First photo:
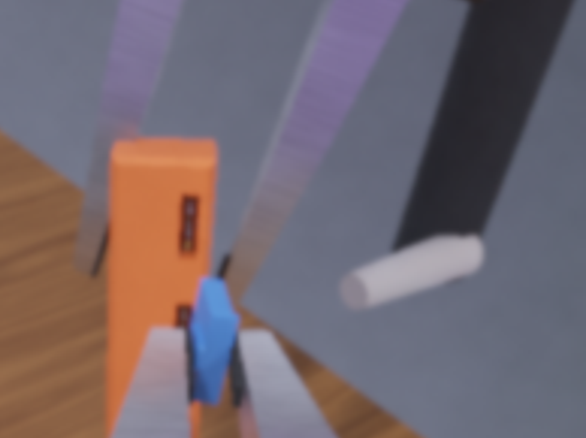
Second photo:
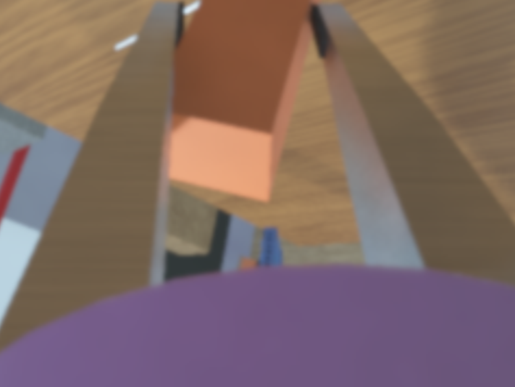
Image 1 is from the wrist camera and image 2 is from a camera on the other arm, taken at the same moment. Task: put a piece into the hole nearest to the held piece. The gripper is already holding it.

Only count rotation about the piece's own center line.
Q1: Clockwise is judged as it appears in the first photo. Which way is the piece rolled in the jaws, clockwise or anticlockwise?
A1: clockwise

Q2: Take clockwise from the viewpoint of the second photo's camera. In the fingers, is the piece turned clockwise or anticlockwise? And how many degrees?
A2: 8° anticlockwise

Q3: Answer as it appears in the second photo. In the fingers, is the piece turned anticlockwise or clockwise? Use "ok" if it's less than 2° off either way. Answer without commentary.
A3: anticlockwise

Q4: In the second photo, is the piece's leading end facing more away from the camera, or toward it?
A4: toward
